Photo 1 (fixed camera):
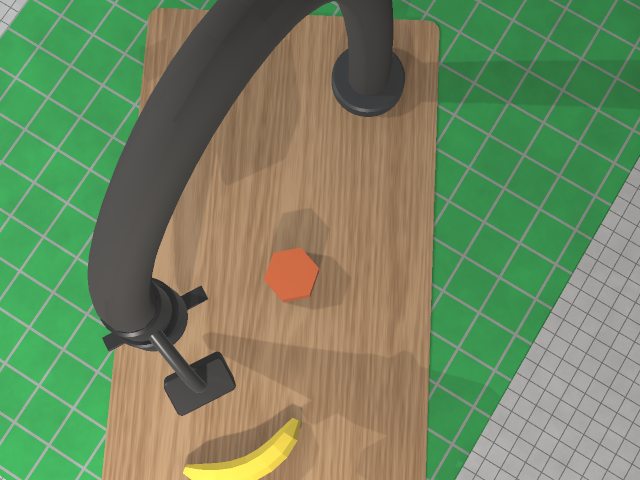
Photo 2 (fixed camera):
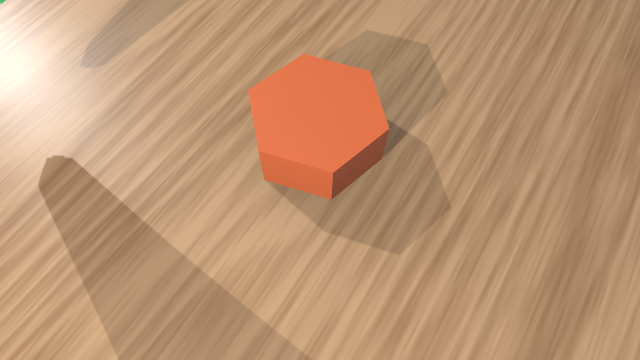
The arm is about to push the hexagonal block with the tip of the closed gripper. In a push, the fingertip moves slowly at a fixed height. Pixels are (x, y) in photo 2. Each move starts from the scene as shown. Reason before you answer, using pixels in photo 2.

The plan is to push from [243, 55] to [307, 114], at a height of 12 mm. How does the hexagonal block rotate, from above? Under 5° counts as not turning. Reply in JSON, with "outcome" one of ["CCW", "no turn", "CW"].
Center of mass: [317, 125]
Looking along the push, its line passes 1 mm left of the center of mass.
That leaves almost no lever to turn it.
Answer: {"outcome": "no turn"}

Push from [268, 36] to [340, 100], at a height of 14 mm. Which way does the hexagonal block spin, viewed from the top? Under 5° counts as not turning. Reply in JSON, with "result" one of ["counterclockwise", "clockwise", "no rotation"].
Center of mass: [317, 125]
Looking along the push, its line passes 17 mm left of the center of mass.
Pushing on the left turns it clockwise.
Answer: {"result": "clockwise"}

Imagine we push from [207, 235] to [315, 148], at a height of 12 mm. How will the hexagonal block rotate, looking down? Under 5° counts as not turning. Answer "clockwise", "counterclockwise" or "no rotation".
Center of mass: [317, 125]
Looking along the push, its line passes 8 mm right of the center of mass.
Pushing on the right turns it counterclockwise.
Answer: counterclockwise

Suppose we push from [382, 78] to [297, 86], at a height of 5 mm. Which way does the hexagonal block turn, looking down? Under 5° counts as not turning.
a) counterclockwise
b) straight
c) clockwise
Center of mass: [317, 125]
Looking along the push, its line passes 30 mm right of the center of mass.
Pushing on the right turns it counterclockwise.
Answer: a

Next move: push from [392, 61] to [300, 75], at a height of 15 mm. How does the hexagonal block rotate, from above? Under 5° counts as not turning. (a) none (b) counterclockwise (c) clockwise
Center of mass: [317, 125]
Looking along the push, its line passes 29 mm right of the center of mass.
Pushing on the right turns it counterclockwise.
Answer: b

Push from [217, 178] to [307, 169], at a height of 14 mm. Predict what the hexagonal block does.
Center of mass: [317, 125]
Looking along the push, its line passes 23 mm right of the center of mass.
Pushing on the right turns it counterclockwise.
Answer: It slides, and turns counterclockwise by about 30° (seen from above).

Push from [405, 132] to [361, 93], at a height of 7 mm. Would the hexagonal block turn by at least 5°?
Center of mass: [317, 125]
Looking along the push, its line passes 31 mm right of the center of mass.
Pushing on the right turns it counterclockwise.
Answer: Yes.

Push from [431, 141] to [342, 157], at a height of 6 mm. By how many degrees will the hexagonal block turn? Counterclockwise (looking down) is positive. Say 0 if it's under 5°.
Center of mass: [317, 125]
Looking along the push, its line passes 15 mm left of the center of mass.
Pushing on the left turns it clockwise.
Answer: -23
